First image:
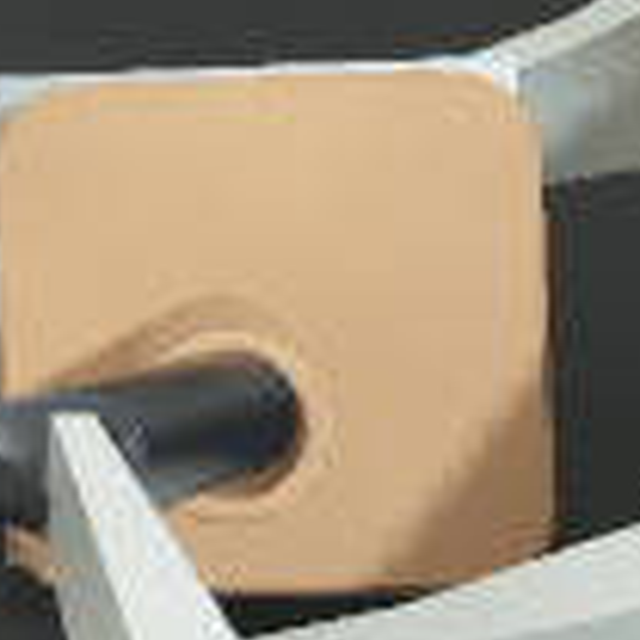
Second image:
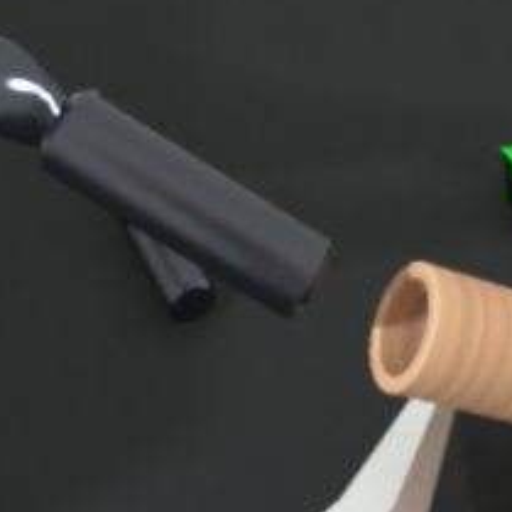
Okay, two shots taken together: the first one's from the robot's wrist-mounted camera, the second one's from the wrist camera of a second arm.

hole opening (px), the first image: [231, 429]
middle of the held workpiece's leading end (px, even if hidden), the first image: [239, 411]
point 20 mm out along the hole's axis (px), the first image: [239, 462]
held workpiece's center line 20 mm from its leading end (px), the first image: [147, 438]
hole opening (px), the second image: [401, 326]
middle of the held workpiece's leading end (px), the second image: [315, 283]
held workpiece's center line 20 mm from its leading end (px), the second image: [164, 192]
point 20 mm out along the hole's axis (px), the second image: [248, 283]
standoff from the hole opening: 13.1 mm
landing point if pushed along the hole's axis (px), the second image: [413, 312]
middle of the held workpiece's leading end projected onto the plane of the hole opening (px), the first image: [234, 392]
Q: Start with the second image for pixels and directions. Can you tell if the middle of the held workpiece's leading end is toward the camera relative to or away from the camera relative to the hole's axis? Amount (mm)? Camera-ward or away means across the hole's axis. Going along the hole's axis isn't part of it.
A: 2.3 mm toward
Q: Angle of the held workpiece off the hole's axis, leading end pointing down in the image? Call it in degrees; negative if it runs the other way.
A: 15
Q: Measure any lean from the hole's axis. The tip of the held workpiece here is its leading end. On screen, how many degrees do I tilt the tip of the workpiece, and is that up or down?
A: 15°, up
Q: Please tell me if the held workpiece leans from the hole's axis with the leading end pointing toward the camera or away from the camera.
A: toward
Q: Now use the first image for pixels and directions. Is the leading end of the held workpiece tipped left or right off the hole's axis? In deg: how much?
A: 21° right
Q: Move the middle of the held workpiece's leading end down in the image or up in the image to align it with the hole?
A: down
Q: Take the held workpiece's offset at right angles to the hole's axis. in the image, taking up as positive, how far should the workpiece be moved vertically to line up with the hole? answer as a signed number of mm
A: -3.1 mm
